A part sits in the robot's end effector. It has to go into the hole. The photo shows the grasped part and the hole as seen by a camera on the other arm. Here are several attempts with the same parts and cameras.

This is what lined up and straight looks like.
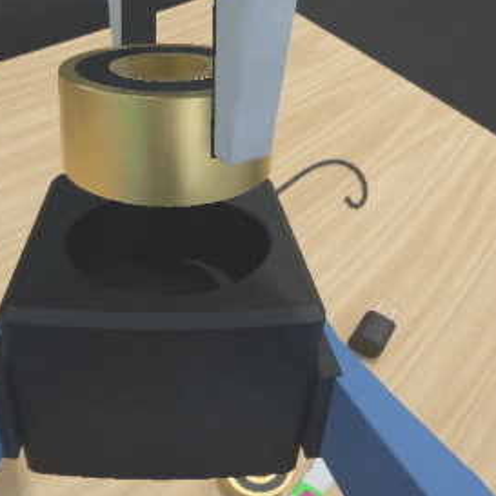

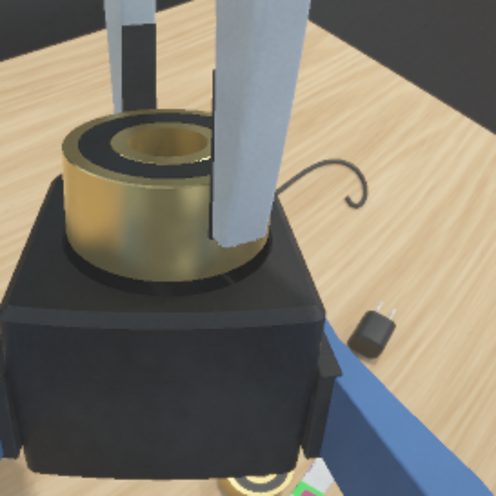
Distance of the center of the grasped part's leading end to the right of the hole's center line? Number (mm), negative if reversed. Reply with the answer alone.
0.1
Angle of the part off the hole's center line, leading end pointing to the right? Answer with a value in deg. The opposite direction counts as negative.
0
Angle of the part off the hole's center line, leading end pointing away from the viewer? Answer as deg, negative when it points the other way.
0
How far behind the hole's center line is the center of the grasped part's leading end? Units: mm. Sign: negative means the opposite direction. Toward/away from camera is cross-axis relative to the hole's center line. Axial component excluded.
0.0
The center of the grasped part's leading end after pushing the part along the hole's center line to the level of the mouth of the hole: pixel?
[167, 235]

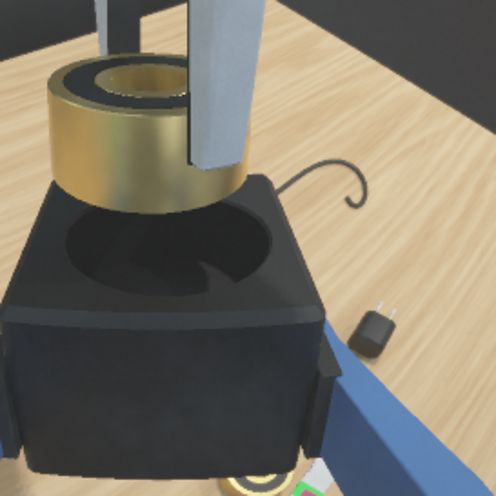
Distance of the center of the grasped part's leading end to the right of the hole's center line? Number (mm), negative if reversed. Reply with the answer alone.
-4.0
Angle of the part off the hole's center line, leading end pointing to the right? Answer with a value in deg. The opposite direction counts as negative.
-1
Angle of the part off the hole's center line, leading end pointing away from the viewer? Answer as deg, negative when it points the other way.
2
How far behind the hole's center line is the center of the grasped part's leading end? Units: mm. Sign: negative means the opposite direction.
7.7
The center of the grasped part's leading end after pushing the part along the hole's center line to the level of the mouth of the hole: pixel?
[149, 219]

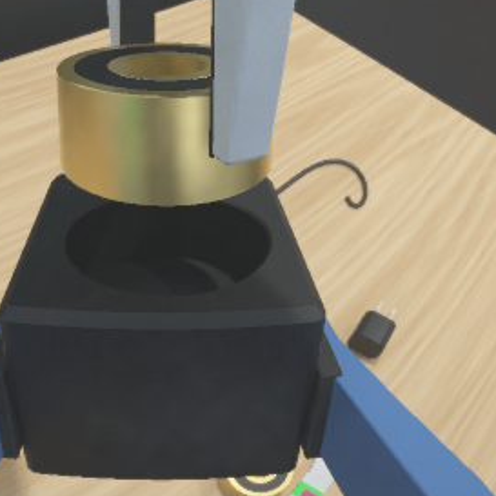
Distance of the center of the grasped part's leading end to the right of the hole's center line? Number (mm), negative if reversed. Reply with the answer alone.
-0.3
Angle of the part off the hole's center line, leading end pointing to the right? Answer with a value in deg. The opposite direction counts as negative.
0
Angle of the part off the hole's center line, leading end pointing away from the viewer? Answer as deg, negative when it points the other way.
0
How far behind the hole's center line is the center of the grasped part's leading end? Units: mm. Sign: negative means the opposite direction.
-0.1
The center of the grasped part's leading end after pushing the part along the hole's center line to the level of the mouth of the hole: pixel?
[166, 236]
